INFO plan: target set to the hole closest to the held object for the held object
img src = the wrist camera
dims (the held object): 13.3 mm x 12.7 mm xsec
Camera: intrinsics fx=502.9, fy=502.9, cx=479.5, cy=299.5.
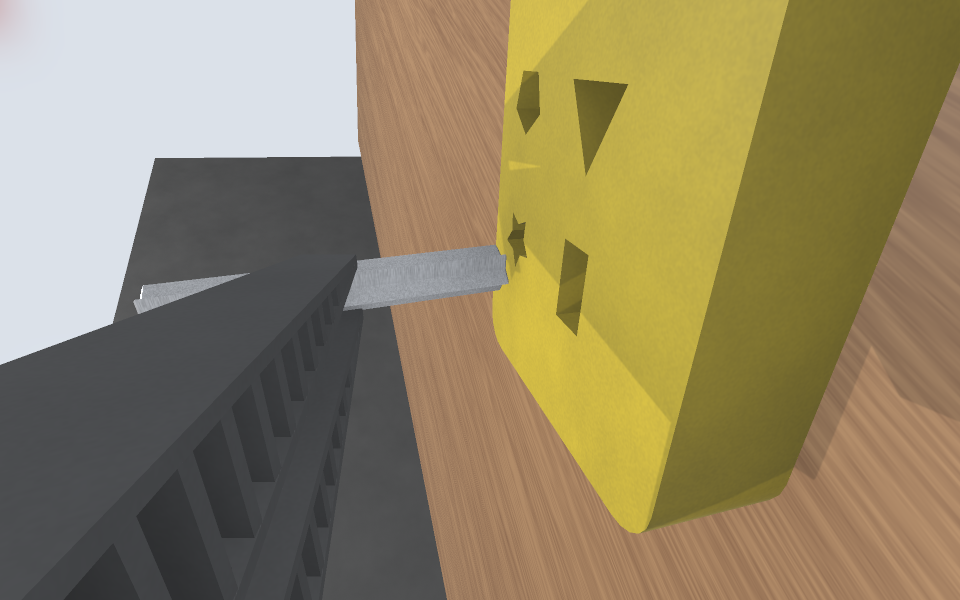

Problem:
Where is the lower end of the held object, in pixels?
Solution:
(501, 267)

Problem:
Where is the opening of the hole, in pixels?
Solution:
(517, 239)

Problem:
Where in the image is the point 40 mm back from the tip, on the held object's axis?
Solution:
(360, 286)

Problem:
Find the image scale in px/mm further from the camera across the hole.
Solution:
1.3

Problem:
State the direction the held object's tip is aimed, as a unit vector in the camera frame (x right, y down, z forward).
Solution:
[0.95, -0.14, 0.28]

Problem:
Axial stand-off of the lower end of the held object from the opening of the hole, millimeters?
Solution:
3.9 mm

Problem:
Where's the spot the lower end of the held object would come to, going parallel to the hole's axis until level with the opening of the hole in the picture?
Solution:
(514, 266)

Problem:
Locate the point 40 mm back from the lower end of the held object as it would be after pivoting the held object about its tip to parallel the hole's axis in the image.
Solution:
(359, 278)

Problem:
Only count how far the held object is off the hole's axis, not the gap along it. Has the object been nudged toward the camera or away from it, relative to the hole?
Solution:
Away from it

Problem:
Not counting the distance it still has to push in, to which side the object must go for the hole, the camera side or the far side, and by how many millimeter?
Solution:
To the camera side, 3.8 mm.

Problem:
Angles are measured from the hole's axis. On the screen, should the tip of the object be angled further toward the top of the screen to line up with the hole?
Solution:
No

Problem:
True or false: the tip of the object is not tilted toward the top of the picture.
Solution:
False

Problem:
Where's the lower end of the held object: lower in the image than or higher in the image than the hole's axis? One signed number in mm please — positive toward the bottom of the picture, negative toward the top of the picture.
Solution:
7.6

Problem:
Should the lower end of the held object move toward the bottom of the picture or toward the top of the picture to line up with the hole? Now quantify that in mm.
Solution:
Up, 7.6 mm

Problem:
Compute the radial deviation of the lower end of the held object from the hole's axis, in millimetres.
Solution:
8.5 mm
